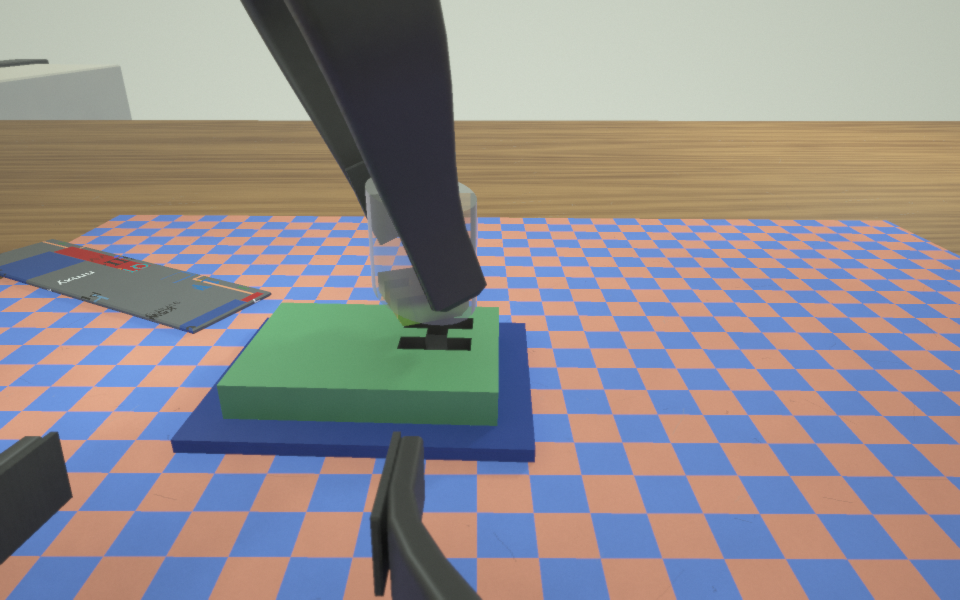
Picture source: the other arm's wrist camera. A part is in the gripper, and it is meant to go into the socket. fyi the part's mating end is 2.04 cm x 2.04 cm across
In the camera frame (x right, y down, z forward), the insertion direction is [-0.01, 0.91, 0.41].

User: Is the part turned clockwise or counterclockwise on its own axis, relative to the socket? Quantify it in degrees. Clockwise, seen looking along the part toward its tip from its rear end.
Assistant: Counterclockwise, 25.0 degrees
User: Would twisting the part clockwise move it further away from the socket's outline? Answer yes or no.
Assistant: No
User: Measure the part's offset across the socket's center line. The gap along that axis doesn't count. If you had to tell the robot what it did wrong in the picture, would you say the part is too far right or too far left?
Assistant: I'd say it's too far left.
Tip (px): (422, 308)
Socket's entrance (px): (437, 332)
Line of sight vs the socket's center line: 62.6 degrees
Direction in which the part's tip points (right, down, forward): [-0.01, 0.91, 0.41]
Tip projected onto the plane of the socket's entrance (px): (423, 334)
